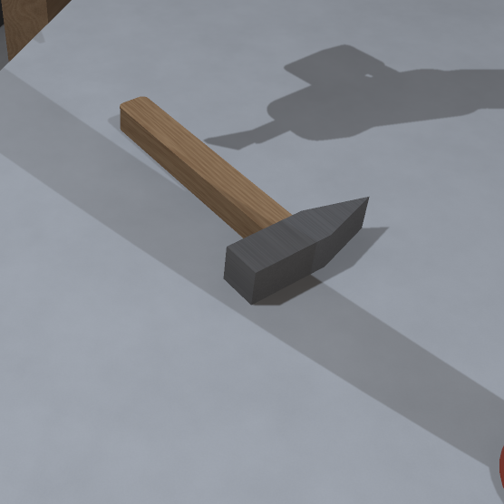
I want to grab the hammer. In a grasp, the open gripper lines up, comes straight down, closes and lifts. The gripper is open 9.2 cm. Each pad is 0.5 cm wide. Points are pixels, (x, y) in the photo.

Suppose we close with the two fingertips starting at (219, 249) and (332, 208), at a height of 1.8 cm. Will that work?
Yes
